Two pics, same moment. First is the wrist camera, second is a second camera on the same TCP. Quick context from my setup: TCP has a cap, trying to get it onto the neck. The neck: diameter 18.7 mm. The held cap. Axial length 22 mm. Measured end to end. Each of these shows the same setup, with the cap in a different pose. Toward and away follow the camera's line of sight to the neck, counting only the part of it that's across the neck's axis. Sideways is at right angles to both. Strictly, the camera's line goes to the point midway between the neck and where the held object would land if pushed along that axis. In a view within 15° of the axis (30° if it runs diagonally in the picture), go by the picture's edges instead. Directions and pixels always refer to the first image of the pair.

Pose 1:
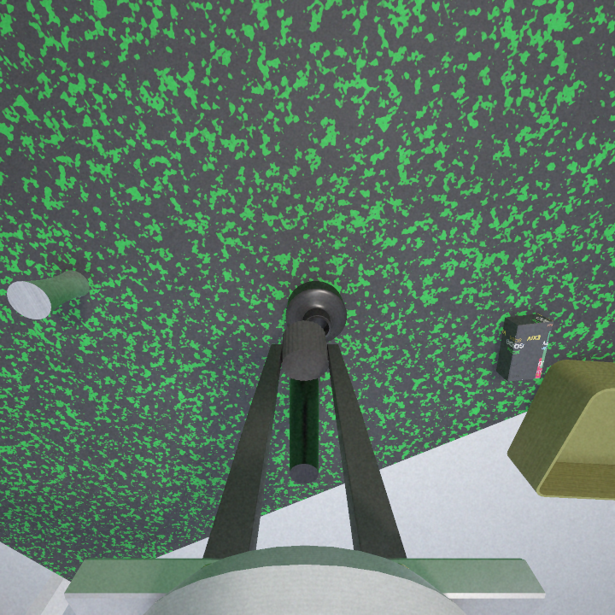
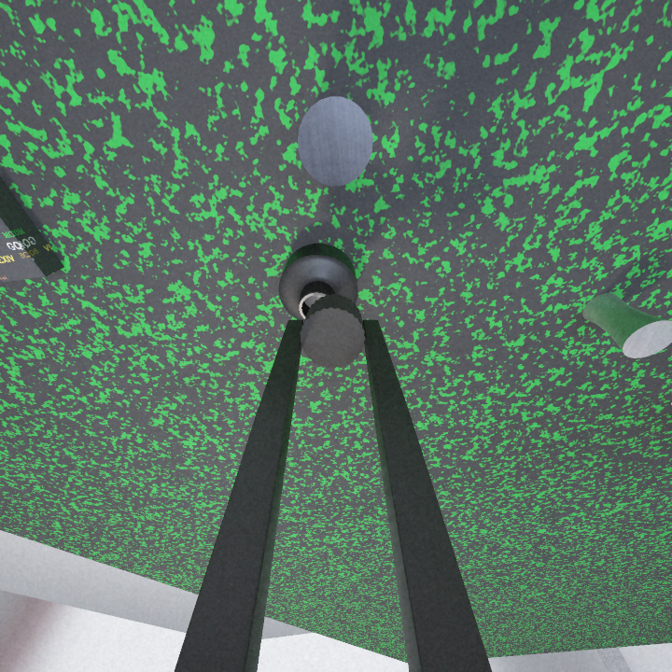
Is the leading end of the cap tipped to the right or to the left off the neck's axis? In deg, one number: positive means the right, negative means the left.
-1
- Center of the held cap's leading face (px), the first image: [304, 336]
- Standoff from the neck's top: 10.8 mm

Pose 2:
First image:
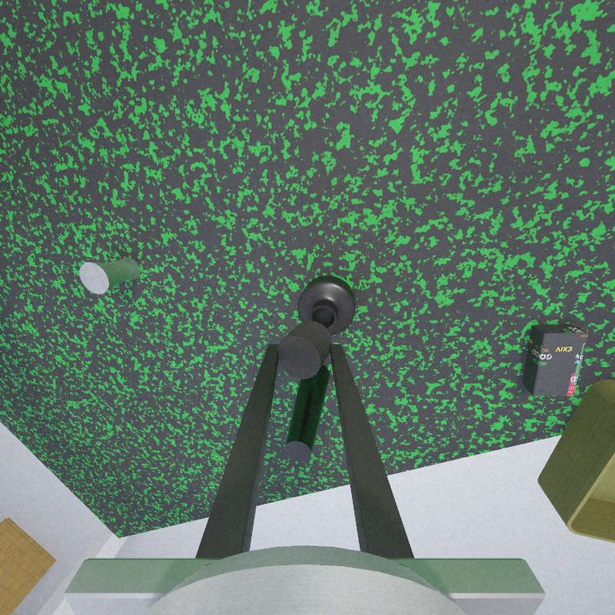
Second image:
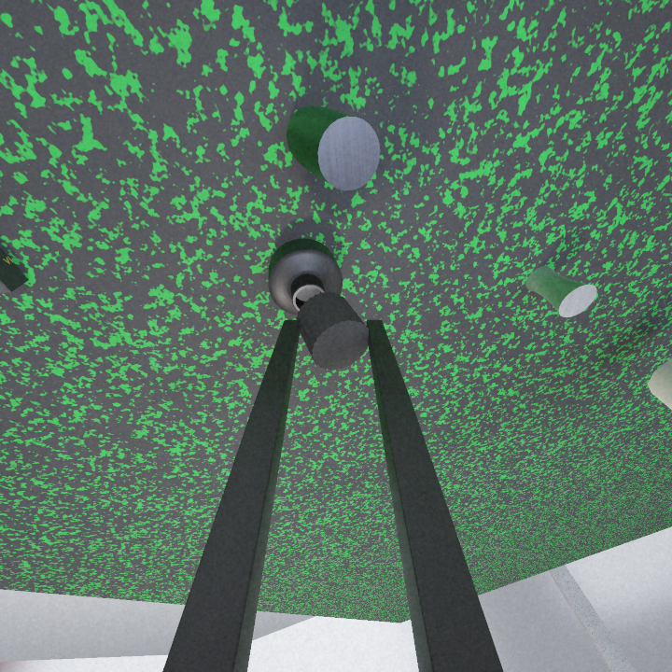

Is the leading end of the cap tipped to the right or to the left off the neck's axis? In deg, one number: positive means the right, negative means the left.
11
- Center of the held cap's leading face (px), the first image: [312, 340]
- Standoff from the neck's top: 23.6 mm

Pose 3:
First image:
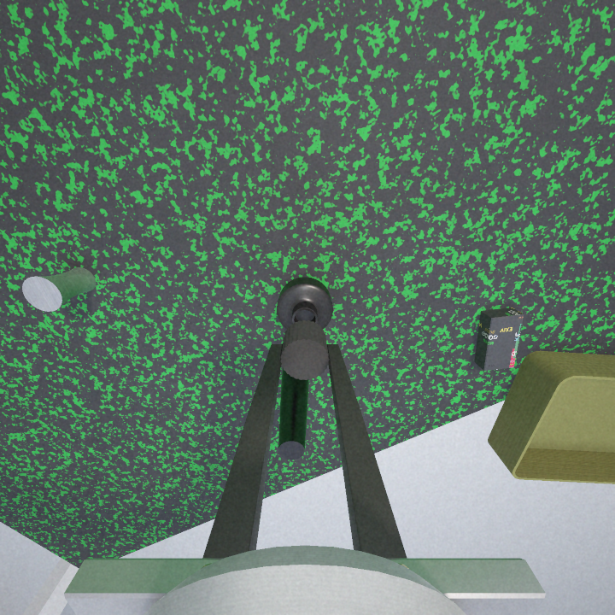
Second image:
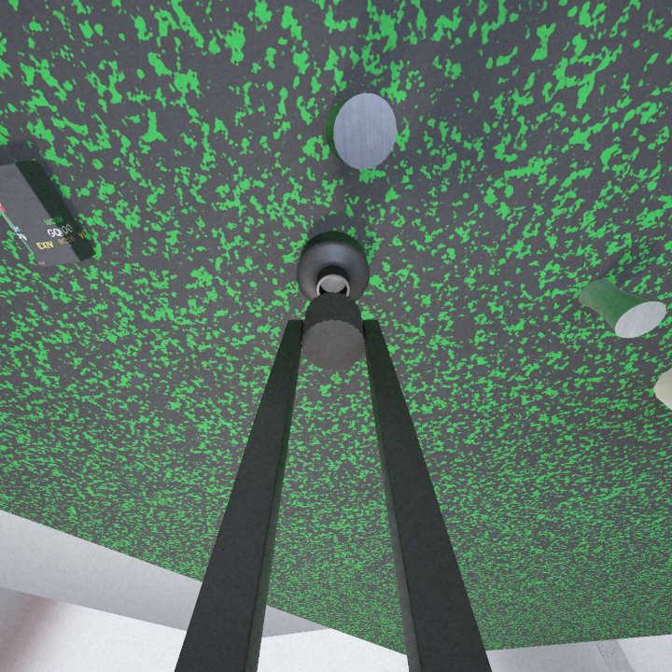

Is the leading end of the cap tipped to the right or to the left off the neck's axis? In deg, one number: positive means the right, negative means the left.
0
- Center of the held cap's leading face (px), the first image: [304, 339]
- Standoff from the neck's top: 26.8 mm

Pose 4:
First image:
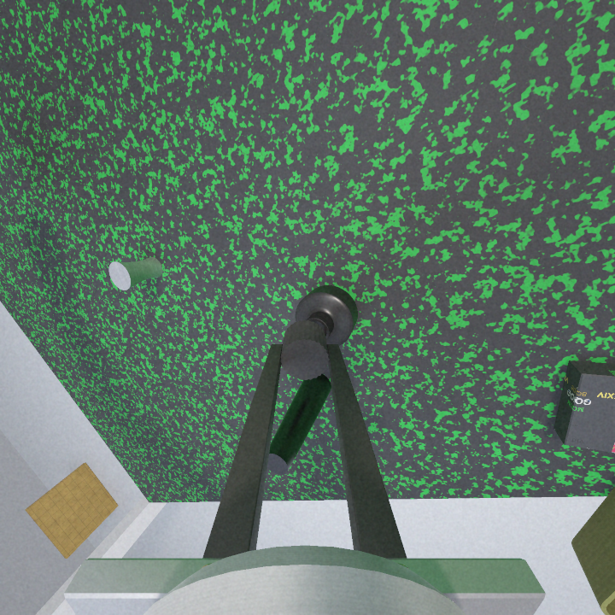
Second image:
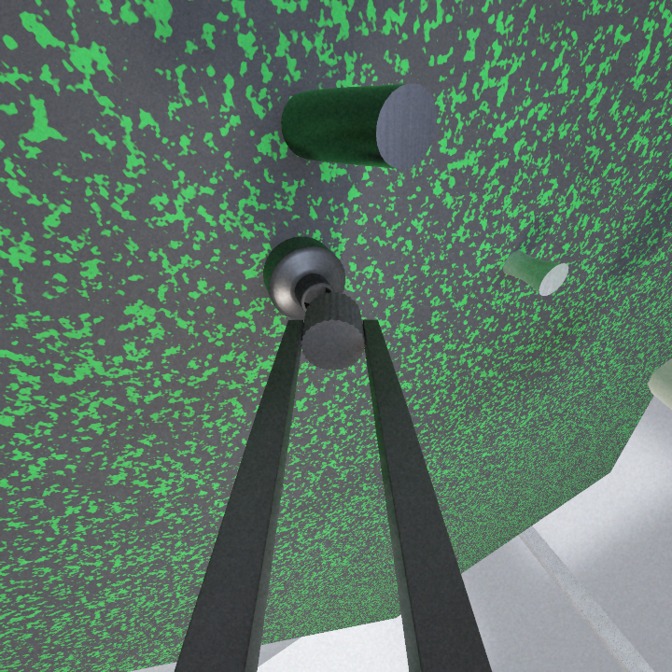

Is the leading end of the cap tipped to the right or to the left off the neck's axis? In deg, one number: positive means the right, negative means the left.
-18
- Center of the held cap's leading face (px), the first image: [304, 339]
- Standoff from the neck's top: 14.5 mm

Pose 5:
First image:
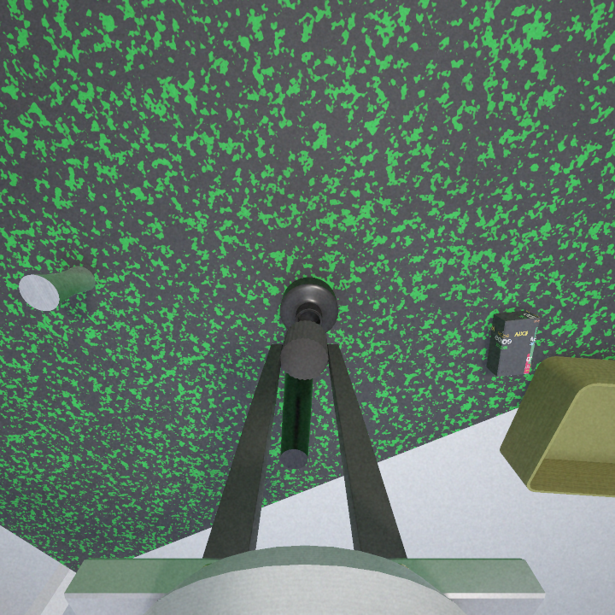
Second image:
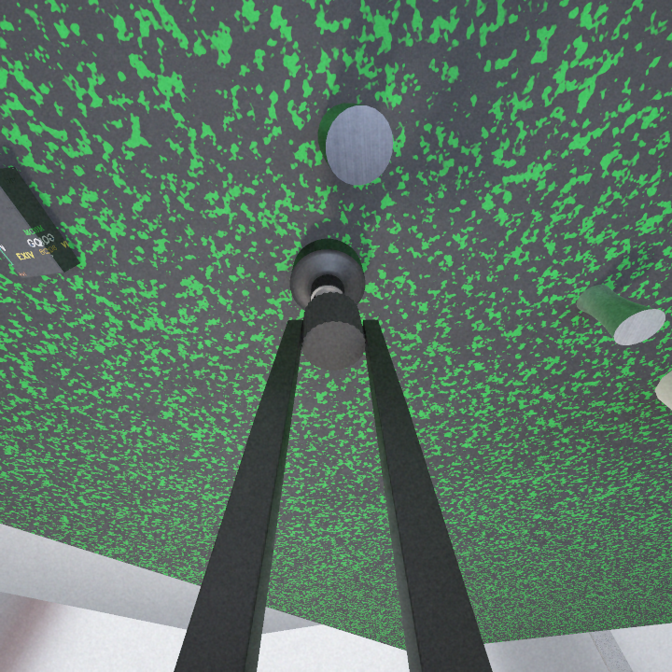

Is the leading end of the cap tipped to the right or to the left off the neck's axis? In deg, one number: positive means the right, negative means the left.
2
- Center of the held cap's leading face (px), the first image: [305, 339]
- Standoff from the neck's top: 19.2 mm

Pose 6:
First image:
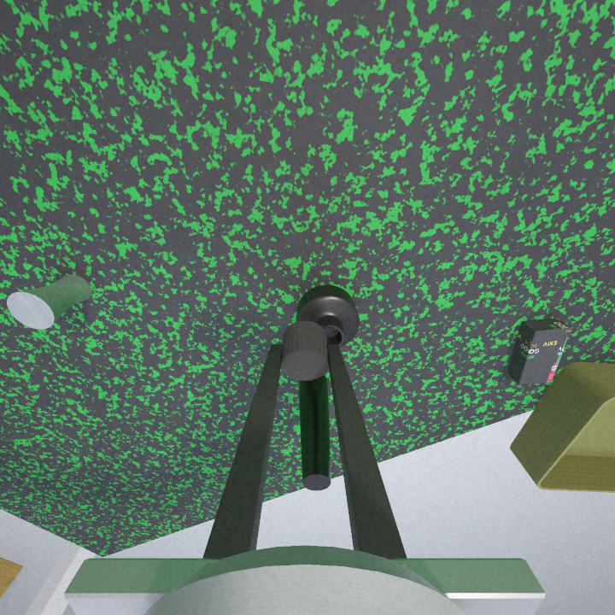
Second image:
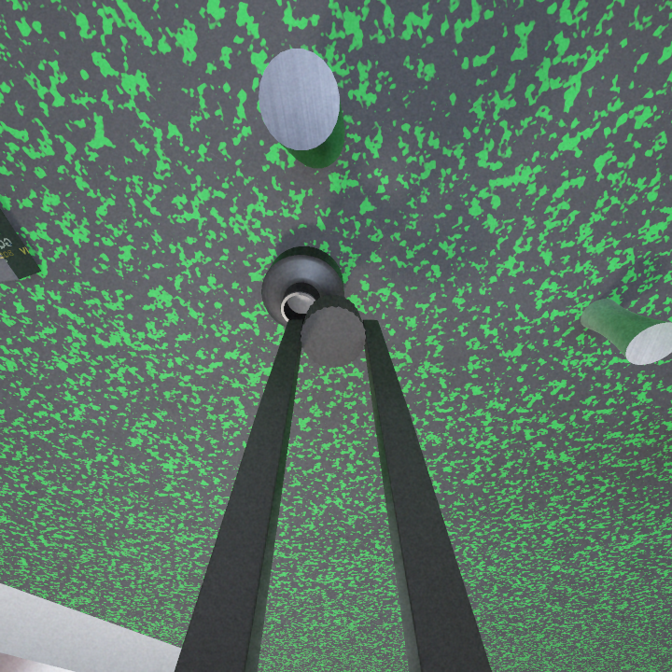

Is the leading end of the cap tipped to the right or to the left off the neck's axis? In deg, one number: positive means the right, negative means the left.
1
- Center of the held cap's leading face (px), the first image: [305, 336]
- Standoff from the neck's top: 3.8 mm
